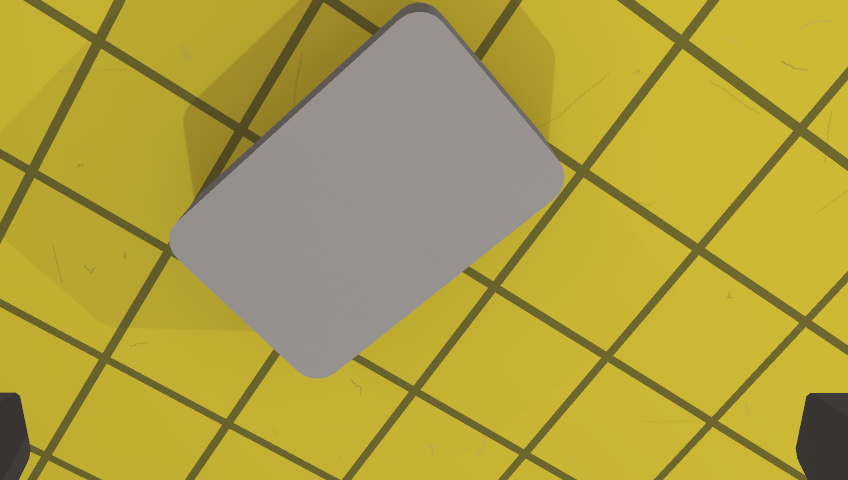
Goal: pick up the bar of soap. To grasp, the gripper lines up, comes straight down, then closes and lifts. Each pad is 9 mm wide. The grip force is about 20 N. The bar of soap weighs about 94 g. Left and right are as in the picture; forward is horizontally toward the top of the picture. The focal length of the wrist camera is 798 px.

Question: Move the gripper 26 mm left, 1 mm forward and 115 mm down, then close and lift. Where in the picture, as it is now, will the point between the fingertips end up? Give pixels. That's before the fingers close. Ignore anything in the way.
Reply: (316, 162)

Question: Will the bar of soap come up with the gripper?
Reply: No.
